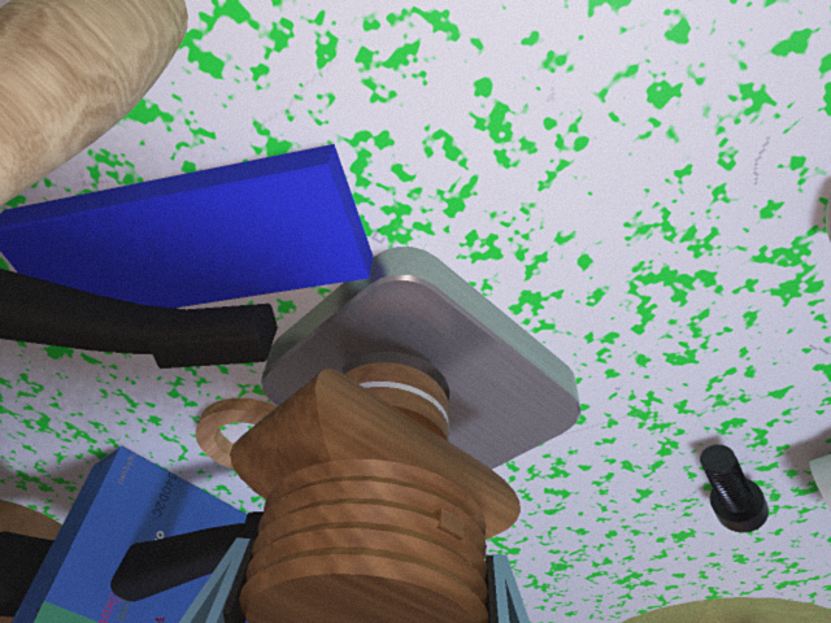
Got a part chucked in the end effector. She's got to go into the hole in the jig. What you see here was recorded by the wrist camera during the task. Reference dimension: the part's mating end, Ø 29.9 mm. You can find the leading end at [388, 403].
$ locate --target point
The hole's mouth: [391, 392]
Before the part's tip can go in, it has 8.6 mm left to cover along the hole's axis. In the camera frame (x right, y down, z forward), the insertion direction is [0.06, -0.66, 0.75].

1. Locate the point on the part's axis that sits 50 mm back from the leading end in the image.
[365, 606]
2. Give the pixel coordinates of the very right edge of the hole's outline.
[449, 399]
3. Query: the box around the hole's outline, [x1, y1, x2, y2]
[334, 351, 449, 428]
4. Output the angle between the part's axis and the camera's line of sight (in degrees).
49°
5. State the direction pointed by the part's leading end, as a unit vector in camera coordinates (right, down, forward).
[0.06, -0.65, 0.76]
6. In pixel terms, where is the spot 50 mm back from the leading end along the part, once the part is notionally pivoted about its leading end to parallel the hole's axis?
[365, 608]
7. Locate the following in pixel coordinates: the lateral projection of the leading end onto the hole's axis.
[388, 418]
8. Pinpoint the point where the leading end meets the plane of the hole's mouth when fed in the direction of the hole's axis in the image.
[391, 377]
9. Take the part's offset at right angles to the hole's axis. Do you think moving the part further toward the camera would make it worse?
Yes
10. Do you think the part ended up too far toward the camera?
Yes
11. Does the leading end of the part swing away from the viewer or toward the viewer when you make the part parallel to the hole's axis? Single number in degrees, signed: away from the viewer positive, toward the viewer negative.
-1
